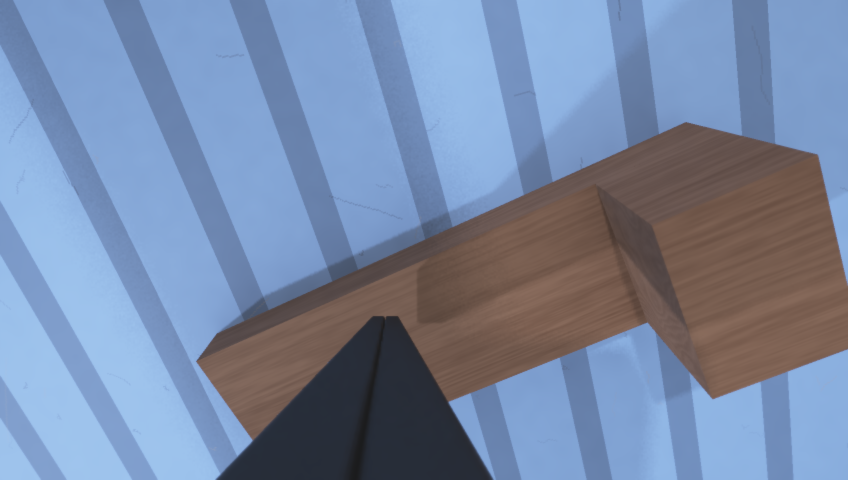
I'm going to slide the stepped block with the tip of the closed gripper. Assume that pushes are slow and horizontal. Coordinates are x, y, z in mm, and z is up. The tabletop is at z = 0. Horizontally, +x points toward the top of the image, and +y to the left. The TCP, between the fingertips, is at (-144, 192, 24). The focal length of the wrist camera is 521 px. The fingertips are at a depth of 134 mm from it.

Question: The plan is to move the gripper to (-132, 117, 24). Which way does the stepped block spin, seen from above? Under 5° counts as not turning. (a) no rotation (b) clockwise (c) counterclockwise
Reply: a
